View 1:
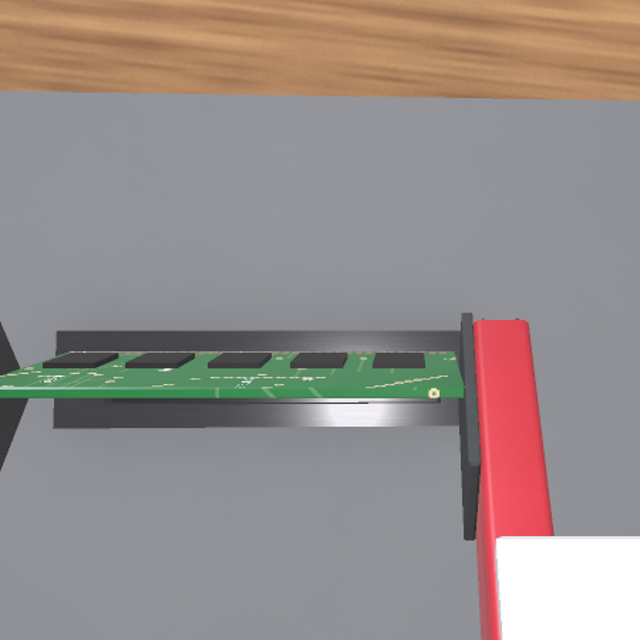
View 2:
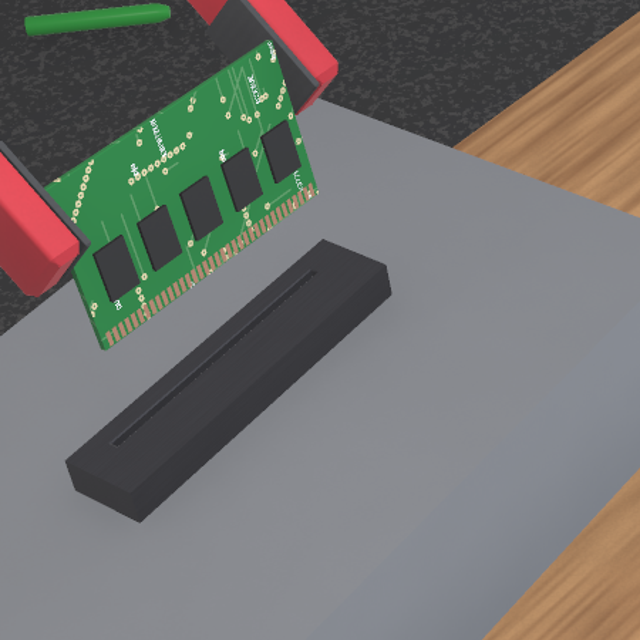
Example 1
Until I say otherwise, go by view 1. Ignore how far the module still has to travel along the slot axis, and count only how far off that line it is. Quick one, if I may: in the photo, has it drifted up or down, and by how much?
Up, 8 mm
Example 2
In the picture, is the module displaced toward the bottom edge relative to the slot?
No
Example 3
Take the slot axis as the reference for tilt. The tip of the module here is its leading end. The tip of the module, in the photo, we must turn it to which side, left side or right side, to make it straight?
left
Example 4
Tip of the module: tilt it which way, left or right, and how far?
4° to the left
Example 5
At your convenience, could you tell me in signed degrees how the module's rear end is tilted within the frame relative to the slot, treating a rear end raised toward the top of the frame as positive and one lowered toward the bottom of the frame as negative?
-11°
